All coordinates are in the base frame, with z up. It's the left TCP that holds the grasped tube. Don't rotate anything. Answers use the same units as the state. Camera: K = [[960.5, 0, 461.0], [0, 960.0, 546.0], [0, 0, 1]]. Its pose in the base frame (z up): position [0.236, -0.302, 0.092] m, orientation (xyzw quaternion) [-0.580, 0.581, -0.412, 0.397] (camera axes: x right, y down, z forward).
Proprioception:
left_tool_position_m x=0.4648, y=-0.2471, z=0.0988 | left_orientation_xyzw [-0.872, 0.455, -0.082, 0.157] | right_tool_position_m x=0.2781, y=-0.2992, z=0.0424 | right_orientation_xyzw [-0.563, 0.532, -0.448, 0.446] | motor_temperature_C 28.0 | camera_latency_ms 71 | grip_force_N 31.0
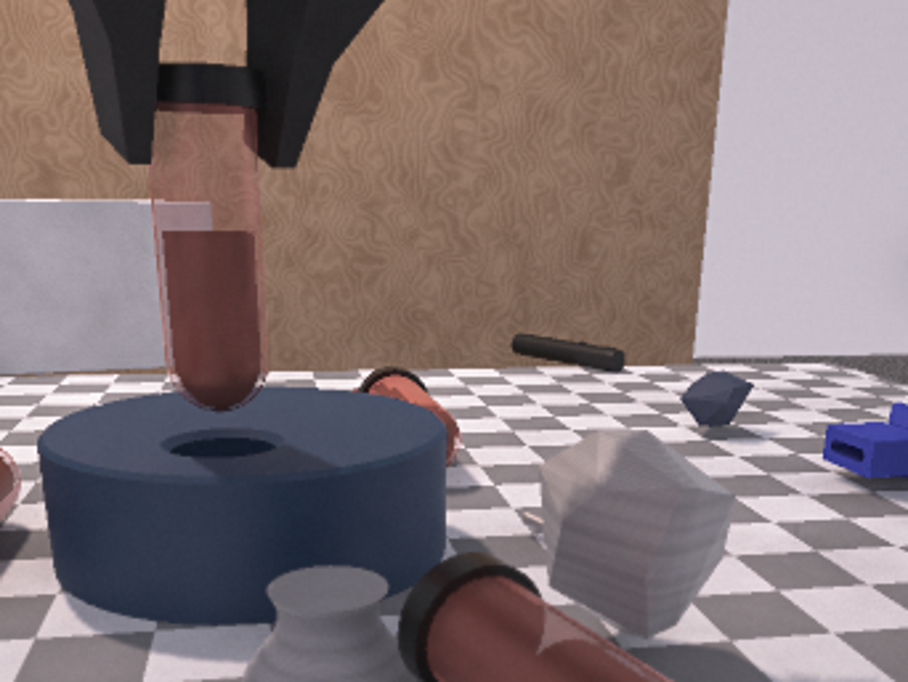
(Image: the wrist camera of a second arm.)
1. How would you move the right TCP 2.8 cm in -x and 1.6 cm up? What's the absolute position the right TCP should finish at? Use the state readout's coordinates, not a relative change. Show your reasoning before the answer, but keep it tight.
Now at x=0.2781, y=-0.2992, z=0.0424
Move by x=-0.0280, y=0.0000, z=0.0160
x: 0.2781 - 0.0280 = 0.2501
y: -0.2992 + 0.0000 = -0.2992
z: 0.0424 + 0.0160 = 0.0584
=> x=0.2501, y=-0.2992, z=0.0584
